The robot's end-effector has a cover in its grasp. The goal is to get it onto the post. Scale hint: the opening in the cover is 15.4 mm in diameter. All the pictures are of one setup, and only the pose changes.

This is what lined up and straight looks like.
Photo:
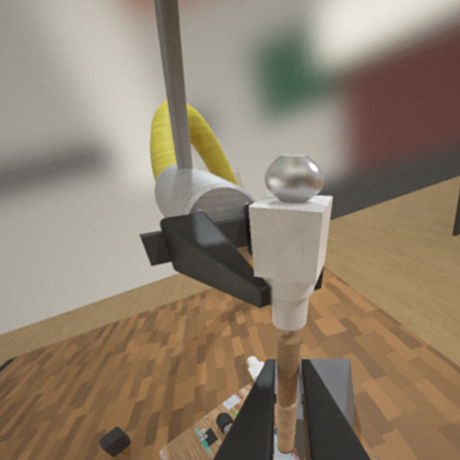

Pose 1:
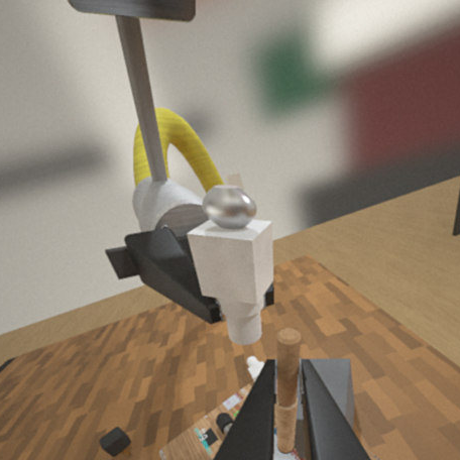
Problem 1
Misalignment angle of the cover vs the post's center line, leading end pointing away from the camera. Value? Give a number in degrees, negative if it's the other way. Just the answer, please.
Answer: 0
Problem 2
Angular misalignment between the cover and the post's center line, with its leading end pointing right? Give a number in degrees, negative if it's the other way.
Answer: 0
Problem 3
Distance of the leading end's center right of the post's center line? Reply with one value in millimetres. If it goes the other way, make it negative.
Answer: -25.5
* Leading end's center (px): (245, 334)
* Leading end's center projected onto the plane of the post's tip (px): (245, 335)

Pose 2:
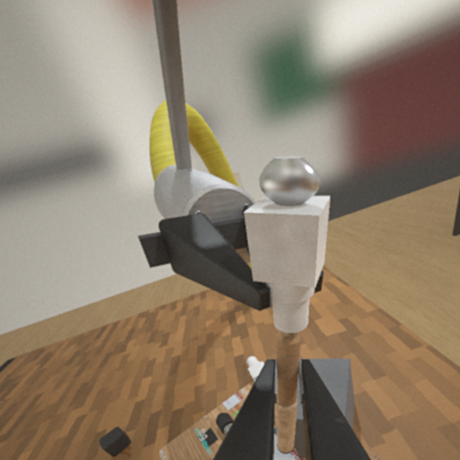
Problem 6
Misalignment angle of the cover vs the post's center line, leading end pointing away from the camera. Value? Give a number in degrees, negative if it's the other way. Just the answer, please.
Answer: 2
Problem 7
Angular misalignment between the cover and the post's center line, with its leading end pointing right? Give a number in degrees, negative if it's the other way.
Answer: 2
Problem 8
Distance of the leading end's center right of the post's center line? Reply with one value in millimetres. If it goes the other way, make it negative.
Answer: 0.9
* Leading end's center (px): (291, 322)
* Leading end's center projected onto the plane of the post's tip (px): (290, 335)
